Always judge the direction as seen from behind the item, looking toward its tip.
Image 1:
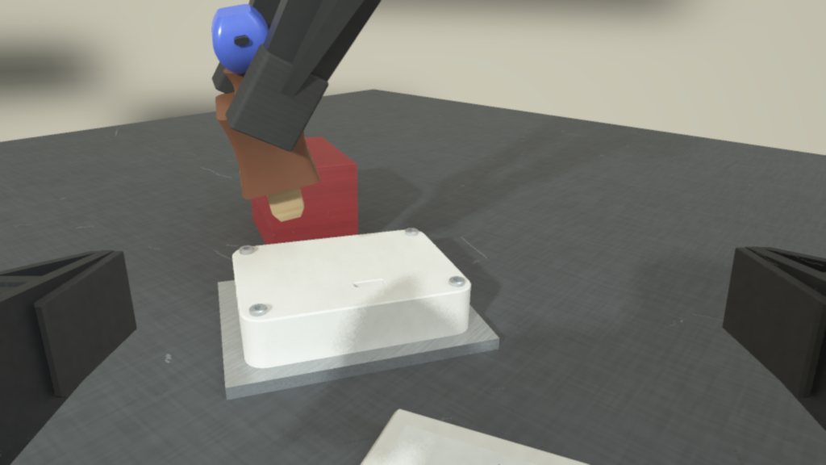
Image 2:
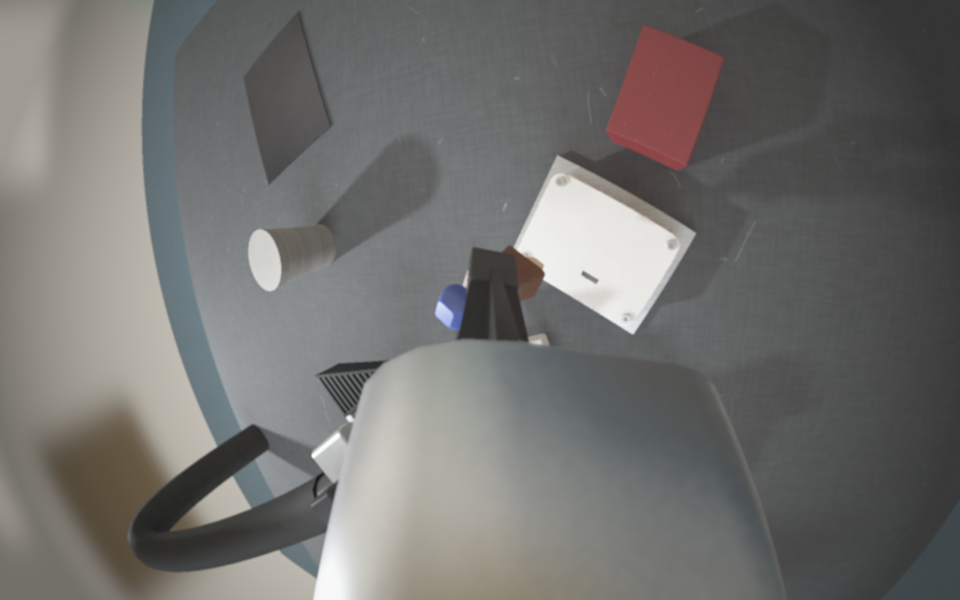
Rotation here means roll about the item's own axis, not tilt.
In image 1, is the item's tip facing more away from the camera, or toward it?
away
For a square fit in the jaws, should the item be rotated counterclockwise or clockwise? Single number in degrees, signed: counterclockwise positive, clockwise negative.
6.1
